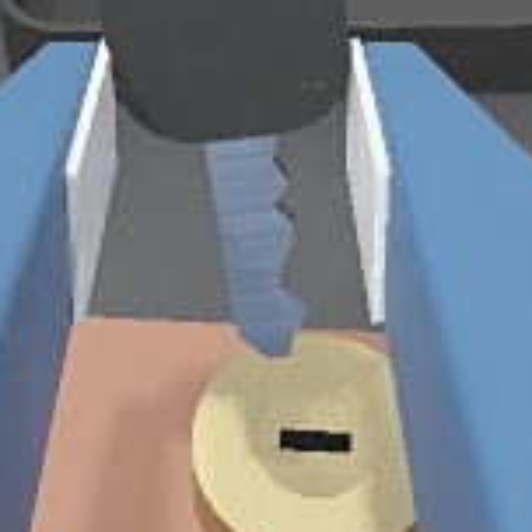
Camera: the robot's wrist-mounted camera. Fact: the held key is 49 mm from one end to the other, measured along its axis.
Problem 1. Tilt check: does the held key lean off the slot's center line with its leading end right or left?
Right
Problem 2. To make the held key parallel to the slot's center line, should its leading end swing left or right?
Left
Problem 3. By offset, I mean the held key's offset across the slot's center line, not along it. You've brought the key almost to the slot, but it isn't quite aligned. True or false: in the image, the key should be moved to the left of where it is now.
False
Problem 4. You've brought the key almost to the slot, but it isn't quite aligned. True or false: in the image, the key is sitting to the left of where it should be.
True
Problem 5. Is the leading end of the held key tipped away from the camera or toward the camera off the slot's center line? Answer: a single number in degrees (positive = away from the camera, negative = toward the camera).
-25
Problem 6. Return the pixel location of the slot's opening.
[315, 441]
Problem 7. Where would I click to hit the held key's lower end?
[279, 352]
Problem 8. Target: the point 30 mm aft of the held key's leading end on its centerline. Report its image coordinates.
[236, 89]
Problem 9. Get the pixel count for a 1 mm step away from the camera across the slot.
8.0
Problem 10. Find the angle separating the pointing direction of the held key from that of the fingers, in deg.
89 deg
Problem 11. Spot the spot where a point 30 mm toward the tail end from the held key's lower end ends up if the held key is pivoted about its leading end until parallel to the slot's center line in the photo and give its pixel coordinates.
[293, 172]
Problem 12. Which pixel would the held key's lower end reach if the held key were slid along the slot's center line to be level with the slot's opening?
[272, 438]
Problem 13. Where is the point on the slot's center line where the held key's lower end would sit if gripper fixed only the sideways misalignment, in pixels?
[326, 354]
